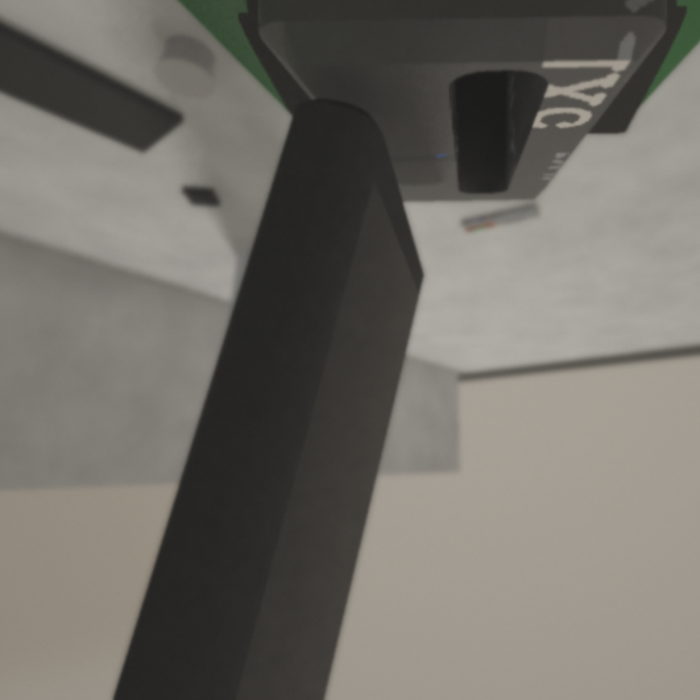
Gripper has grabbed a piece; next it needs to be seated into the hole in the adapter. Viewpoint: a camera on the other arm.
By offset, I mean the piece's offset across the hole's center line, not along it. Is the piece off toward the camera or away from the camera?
toward the camera
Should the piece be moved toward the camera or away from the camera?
away from the camera
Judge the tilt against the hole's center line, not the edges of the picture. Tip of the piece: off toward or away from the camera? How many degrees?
Away, 13°
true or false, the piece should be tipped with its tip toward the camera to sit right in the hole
true
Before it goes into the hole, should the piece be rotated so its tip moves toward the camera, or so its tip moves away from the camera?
It should be rotated so its tip moves toward the camera.
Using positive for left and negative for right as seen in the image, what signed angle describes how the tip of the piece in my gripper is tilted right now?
-14°
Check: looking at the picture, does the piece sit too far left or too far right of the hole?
Too far left
